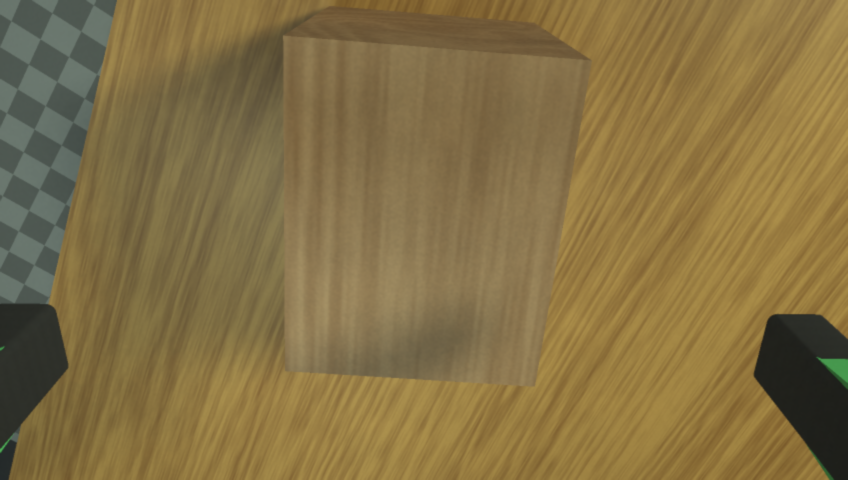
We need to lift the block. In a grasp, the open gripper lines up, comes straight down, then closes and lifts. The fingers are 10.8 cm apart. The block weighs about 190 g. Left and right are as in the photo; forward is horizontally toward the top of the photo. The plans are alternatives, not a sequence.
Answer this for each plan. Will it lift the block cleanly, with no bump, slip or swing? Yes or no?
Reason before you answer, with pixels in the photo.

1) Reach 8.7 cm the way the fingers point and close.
Open fingertips: (218, 167) and (612, 173)
Their height above the table: 2.6 cm
Way in: clear.
The fingers overlap it by 4.5 cm from their tips.
Width at the pads: 5.9 cm
Once gripped, the pads press on it head-on.
Weight: about 190 g
Center of mass: (422, 178), 0.2 cm horizontally from the middle of where it's gripped
The pads can hold that.
Answer: Yes

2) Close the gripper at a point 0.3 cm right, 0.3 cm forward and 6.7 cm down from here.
Open fingertips: (206, 182) and (645, 189)
Their height above the table: 4.6 cm
Way in: clear.
The fingers overlap it by 2.5 cm from their tips.
Width at the pads: 5.8 cm
Once gripped, the pads press on it head-on.
Weight: about 190 g
Center of mass: (422, 178), 0.2 cm horizontally from the middle of where it's gripped
The pads can hold that.
Answer: Yes

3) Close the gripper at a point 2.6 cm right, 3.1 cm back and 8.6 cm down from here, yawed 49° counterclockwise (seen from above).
Open fingertips: (386, 388) and (649, 139)
Their height above the table: 2.7 cm
Way in: clear.
The fingers overlap it by 4.4 cm from their tips.
They meet a corner or a slope.
That's too steep for friction to hold.
Answer: No

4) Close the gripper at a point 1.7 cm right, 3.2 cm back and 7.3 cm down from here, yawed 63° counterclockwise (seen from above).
Open fingertips: (391, 436) and (588, 126)
Their height above the table: 4.0 cm
Way in: clear.
The fingers overlap it by 3.1 cm from their tips.
They meet a corner or a slope.
That's too steep for friction to hold.
Answer: No
